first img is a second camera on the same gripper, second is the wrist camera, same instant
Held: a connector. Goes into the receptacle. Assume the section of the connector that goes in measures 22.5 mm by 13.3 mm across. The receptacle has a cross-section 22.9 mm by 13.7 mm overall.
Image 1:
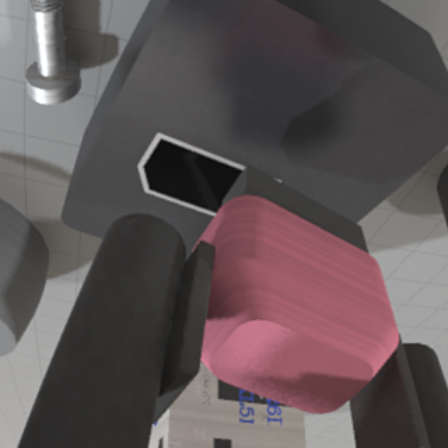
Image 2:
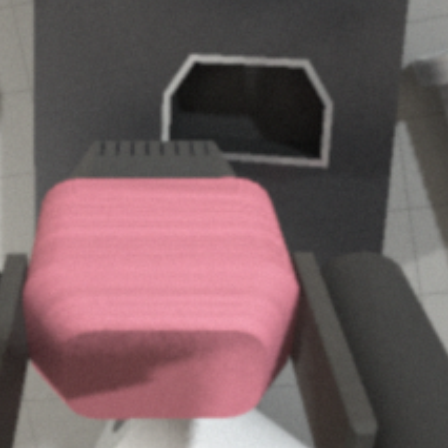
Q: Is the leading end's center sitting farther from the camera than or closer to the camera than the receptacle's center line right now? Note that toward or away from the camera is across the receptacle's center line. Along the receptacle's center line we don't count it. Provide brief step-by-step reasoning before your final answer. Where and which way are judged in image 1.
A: Leading end at (284, 224), receptacle at (202, 182)
Gap along the axis ≈ 11.1 mm
Pushed straight in, it lands at (281, 175)
Its miss has a component of 7.5 px closer to the camera
Scale that way ≈ 3.62 px/mm
Offset = 7.5 / 3.62 = 2.1 mm
=> closer

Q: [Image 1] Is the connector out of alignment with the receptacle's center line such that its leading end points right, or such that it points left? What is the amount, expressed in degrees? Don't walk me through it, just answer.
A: right, 2°

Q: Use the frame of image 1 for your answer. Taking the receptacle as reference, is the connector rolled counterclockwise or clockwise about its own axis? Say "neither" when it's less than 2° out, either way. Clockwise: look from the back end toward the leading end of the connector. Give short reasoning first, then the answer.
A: Across its leading end, its midline runs from (226, 194) to (338, 252)
Matched to the receptacle, that would run from (226, 194) to (338, 252)
So it's rolled about 0°
=> neither

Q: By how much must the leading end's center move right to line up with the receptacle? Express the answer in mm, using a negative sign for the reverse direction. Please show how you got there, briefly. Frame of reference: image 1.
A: Leading end at (284, 224), receptacle at (202, 182)
Gap along the axis ≈ 11.1 mm
Pushed straight in, it lands at (281, 175)
Its miss has a component of 79.1 px right
Scale that way ≈ 5.46 px/mm
Offset = 79.1 / 5.46 = 14.5 mm
=> -14.5

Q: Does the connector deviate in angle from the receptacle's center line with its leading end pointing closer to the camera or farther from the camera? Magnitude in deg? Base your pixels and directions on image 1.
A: farther, 21°

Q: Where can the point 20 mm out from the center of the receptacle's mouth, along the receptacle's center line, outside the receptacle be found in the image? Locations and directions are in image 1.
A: (197, 276)

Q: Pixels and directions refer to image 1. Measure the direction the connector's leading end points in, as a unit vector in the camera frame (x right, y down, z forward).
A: [-0.01, -0.46, 0.89]

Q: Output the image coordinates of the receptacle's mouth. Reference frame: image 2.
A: (245, 109)

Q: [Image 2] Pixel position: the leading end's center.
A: (153, 182)

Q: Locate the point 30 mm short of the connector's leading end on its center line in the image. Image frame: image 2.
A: (161, 353)

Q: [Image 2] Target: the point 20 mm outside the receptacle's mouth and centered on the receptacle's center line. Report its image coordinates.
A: (237, 138)

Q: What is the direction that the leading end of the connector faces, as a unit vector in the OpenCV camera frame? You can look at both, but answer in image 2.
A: [-0.01, -0.46, 0.89]

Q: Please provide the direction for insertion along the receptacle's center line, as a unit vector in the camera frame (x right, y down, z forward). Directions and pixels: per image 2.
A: [0.20, -0.18, 0.96]

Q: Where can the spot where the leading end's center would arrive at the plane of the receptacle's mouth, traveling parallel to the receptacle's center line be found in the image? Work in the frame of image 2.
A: (166, 162)
